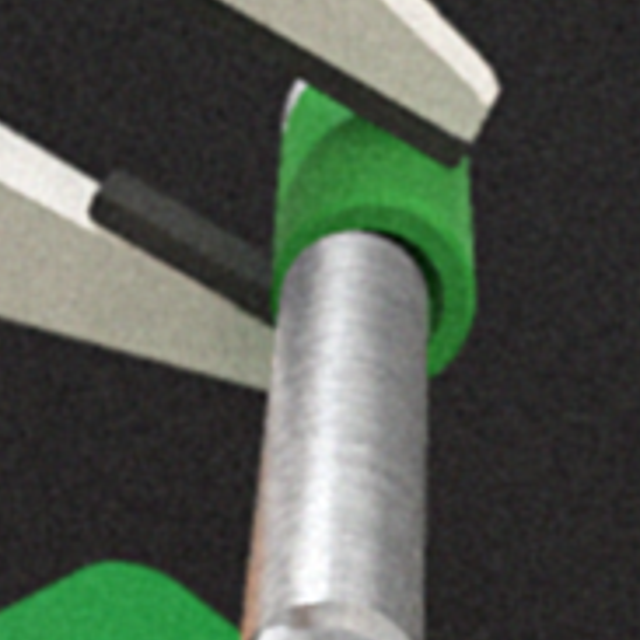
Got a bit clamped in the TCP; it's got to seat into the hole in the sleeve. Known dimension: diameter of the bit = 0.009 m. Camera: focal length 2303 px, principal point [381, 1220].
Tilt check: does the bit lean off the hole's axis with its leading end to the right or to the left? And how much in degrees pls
1.2° right
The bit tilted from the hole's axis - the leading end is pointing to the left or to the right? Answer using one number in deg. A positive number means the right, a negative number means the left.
1.2
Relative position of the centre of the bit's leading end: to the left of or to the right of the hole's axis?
left
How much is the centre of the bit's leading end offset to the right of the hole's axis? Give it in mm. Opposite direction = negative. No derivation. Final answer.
-1.2
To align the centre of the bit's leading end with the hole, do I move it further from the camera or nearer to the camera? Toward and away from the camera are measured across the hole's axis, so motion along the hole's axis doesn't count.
further
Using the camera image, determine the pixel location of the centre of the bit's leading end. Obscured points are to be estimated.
[354, 300]
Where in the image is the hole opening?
[372, 301]
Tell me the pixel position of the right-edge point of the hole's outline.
[444, 302]
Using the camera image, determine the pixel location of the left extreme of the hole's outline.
[300, 300]
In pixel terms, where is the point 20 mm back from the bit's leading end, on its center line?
[344, 462]
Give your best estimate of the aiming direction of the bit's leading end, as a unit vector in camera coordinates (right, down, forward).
[0.02, -0.72, 0.69]
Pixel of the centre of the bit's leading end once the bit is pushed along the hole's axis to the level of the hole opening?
[356, 231]
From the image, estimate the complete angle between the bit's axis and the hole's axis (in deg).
1.2
